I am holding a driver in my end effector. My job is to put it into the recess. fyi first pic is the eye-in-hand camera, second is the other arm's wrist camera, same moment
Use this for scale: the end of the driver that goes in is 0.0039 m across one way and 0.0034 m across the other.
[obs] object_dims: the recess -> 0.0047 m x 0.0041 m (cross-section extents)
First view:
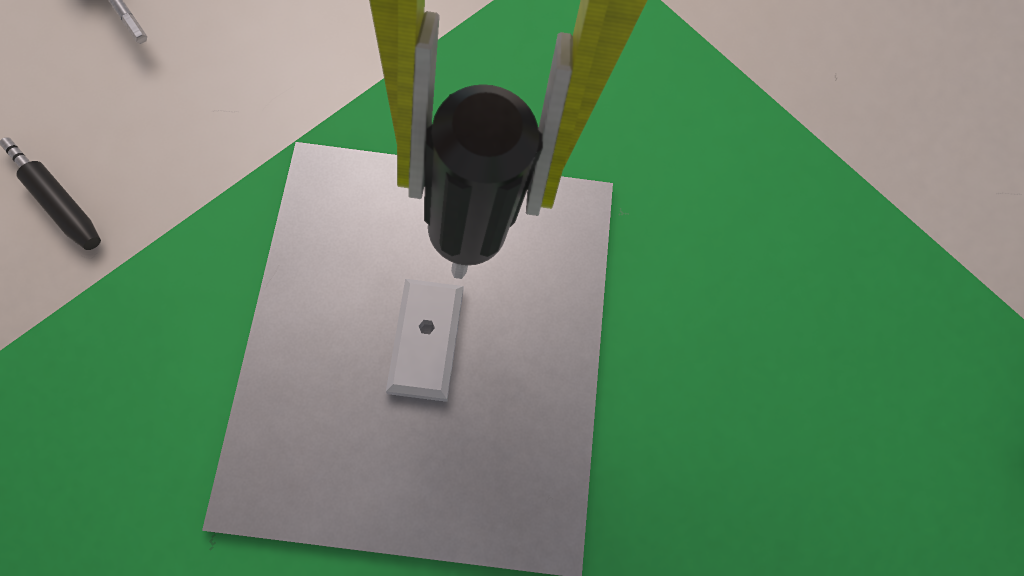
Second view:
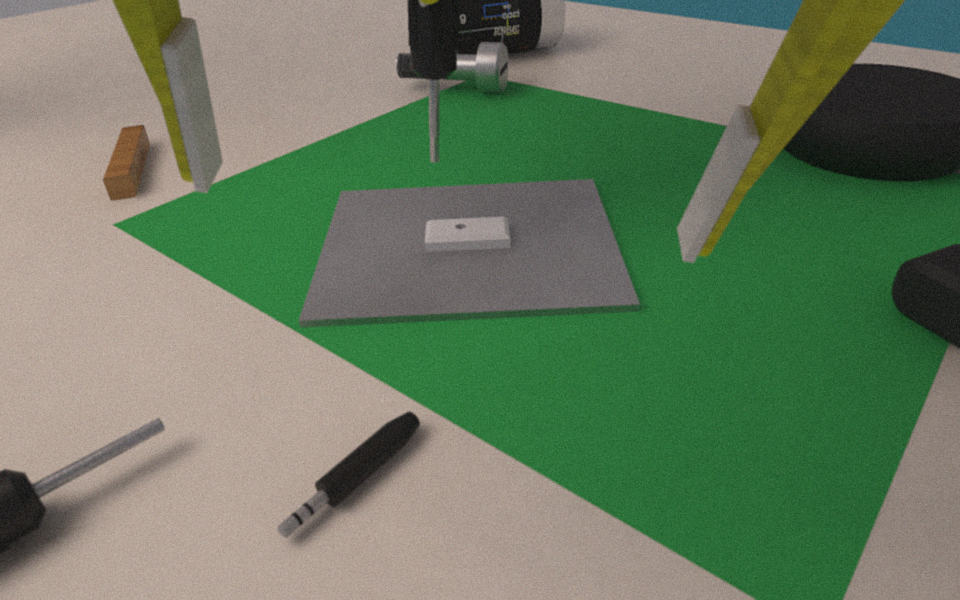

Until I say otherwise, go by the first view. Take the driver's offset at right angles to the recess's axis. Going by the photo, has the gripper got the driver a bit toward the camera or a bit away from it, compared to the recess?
A bit away from the camera, 6.4 mm.

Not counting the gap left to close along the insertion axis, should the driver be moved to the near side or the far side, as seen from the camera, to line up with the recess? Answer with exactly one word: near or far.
near

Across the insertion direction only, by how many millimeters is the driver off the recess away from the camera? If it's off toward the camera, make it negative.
+6.4 mm

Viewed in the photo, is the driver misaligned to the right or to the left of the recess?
Right

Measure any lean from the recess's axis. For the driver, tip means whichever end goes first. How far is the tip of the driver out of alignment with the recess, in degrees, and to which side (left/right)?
3 degrees, left

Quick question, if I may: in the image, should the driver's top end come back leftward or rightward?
It should come back 3° leftward.

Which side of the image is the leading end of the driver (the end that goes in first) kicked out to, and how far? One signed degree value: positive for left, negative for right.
3°

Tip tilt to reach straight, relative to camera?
5° toward the camera.

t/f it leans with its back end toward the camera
true

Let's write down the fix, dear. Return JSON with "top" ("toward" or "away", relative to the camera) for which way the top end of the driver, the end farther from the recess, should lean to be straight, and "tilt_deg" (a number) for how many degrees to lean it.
{"top": "away", "tilt_deg": 5}
